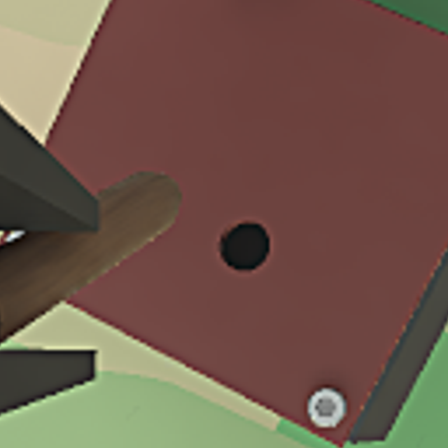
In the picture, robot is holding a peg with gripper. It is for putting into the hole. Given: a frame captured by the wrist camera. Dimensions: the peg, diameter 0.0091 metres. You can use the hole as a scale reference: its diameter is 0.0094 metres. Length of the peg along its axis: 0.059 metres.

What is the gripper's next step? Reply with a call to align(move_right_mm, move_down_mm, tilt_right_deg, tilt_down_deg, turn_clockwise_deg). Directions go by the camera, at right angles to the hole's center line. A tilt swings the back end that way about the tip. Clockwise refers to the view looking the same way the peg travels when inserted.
align(3.8, 3.5, 6, -19, 0)
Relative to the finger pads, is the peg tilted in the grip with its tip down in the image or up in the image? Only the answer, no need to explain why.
Up
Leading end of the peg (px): (161, 195)
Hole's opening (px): (244, 245)
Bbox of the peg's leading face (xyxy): [141, 173, 181, 216]
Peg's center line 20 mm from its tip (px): (108, 227)
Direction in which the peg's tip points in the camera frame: [0.35, -0.36, 0.87]
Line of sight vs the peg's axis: 24°
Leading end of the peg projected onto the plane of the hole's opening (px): (224, 227)
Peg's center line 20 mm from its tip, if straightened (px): (121, 174)
